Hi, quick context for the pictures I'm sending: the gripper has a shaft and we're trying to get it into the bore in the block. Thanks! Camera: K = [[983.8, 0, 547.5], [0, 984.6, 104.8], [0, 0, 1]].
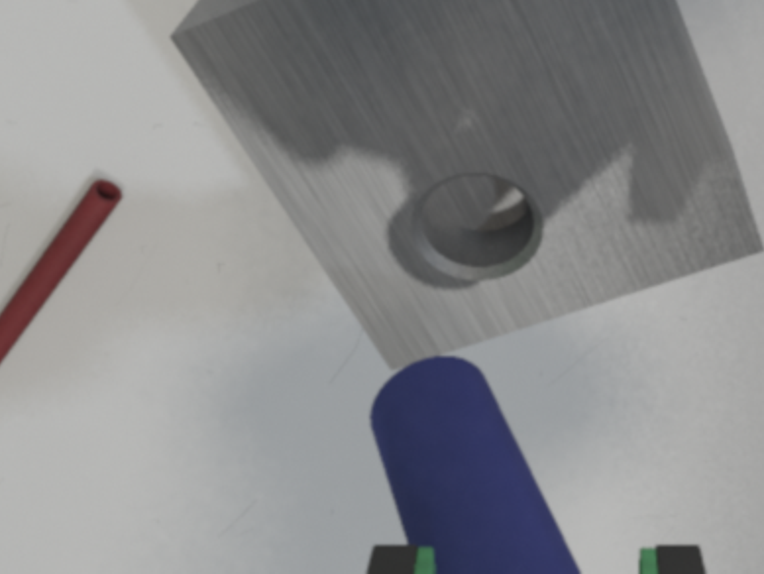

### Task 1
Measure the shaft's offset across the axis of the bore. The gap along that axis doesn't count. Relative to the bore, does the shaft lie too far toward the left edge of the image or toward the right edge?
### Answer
It lies too far toward the left edge.

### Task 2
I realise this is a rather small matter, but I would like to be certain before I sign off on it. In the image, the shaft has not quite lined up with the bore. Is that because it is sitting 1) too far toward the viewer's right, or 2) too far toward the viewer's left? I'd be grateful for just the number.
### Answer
2

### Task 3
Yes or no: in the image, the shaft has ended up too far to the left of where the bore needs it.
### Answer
Yes

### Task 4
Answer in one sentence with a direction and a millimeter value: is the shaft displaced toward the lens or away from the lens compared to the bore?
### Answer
It is displaced 16.3 mm away from the lens.

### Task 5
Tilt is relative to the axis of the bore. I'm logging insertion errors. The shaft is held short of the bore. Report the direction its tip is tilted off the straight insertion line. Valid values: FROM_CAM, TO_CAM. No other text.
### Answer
FROM_CAM

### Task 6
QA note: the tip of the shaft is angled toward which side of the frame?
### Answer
Left

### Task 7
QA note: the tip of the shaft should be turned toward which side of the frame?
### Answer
Right

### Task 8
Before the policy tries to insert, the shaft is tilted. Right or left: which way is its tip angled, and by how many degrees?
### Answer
Left, 20.5 degrees
